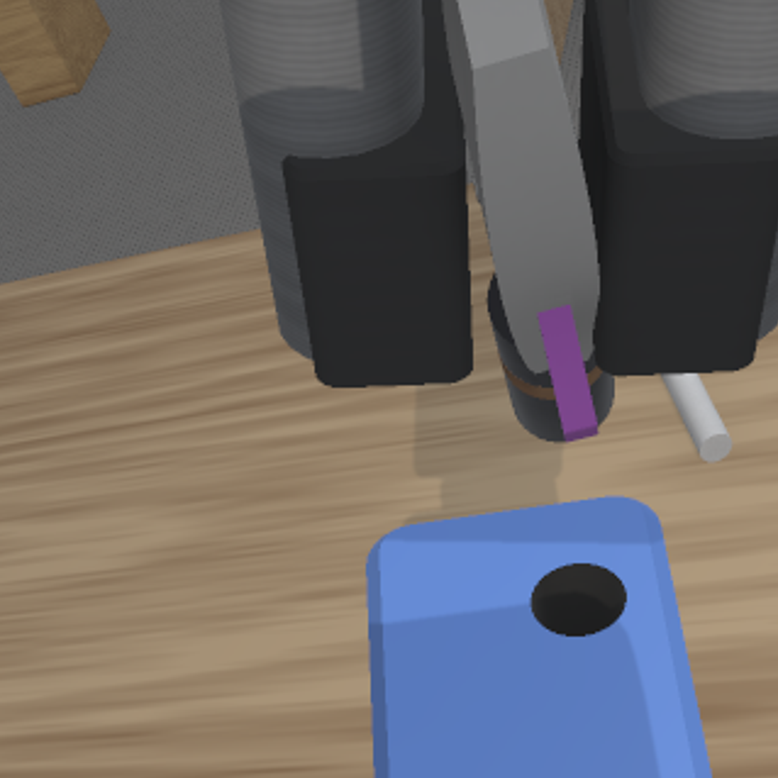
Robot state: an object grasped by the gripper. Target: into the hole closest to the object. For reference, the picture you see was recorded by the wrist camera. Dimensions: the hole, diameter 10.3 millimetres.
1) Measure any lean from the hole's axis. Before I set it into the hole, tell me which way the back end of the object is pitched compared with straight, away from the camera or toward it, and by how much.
Toward the camera by 23°
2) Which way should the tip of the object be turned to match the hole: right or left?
Left
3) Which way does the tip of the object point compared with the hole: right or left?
Right
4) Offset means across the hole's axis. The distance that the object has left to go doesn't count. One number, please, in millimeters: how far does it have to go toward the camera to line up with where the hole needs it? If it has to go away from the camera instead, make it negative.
-2 mm
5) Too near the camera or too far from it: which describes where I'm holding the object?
Too near the camera.
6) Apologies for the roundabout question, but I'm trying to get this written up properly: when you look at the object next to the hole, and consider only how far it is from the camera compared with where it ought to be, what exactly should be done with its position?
Move it farther from the camera
